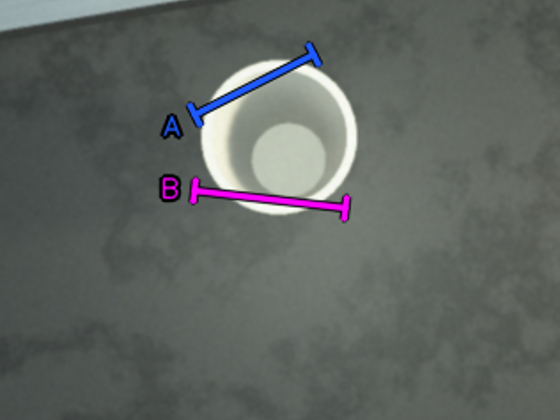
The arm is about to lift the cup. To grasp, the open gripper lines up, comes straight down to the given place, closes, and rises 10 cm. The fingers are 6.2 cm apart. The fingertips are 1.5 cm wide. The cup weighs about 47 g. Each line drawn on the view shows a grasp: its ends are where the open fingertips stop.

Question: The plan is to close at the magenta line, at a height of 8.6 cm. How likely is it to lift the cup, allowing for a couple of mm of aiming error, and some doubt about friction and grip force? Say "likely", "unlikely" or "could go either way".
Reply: unlikely
